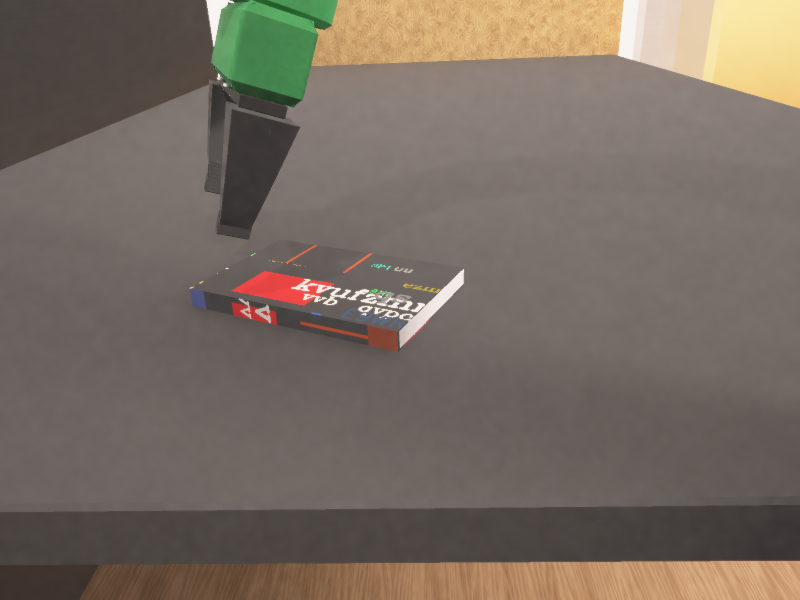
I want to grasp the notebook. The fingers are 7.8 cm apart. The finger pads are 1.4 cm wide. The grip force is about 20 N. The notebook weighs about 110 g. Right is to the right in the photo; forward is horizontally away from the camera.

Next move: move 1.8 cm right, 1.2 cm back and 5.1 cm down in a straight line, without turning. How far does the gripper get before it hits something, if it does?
About 4.3 cm
